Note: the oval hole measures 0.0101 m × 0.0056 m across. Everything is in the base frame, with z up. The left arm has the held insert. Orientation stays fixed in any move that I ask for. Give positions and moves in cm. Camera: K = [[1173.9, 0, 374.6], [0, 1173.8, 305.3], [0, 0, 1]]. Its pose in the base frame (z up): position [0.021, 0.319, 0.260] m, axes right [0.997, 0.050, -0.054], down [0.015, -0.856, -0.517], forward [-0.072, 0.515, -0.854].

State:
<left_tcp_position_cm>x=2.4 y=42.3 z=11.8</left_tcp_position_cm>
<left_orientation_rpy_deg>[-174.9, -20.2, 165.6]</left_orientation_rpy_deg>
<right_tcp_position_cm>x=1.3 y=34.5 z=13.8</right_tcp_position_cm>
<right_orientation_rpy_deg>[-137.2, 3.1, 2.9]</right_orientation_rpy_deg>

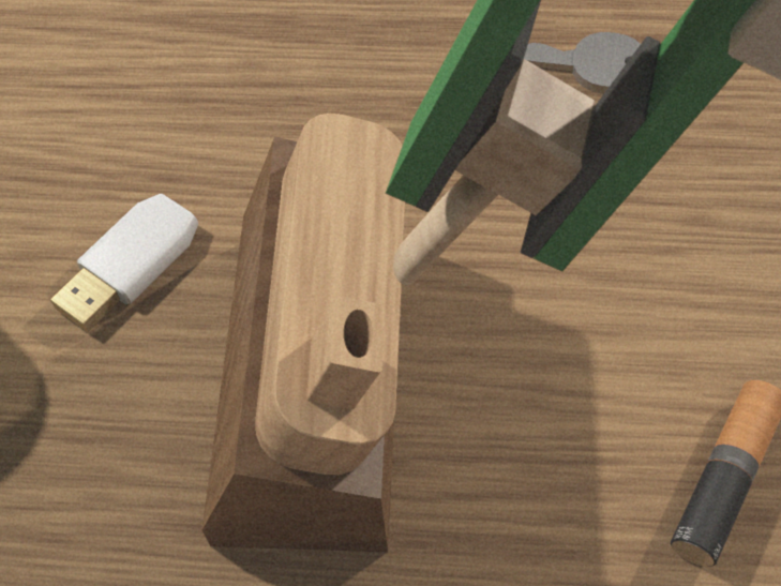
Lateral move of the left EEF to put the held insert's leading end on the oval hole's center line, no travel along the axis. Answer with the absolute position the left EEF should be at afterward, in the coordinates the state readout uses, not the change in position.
x=2.3 y=42.3 z=11.8

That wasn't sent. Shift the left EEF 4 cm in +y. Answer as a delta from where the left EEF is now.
x=0.0 y=4.0 z=0.0
